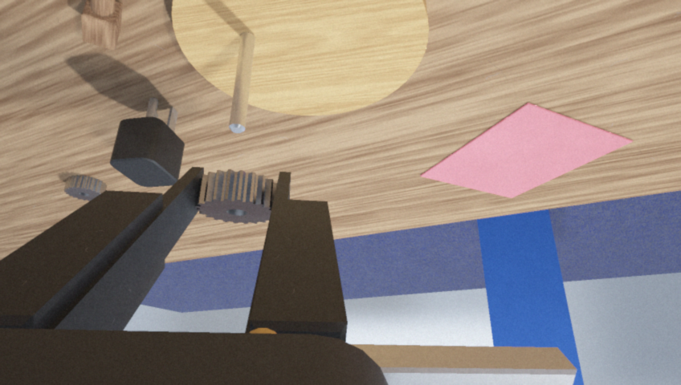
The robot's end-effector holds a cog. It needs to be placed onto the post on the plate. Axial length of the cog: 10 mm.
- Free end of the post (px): [236, 130]
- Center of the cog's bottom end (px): [240, 185]
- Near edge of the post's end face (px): [237, 127]
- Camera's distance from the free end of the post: 17.7 cm
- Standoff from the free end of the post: 25.0 mm
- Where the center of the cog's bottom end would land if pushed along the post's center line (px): [246, 126]
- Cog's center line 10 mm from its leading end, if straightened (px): [237, 210]
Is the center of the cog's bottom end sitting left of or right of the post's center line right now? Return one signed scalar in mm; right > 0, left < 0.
3.5
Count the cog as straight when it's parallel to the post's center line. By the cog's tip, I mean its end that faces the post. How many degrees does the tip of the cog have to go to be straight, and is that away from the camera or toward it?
3.7°, away from the camera
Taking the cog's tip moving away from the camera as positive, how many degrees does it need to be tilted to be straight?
3.7°
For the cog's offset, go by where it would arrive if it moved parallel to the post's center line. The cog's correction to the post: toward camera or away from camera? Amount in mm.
Away from camera, 4.2 mm.
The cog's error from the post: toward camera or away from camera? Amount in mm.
Toward camera, 4.2 mm.
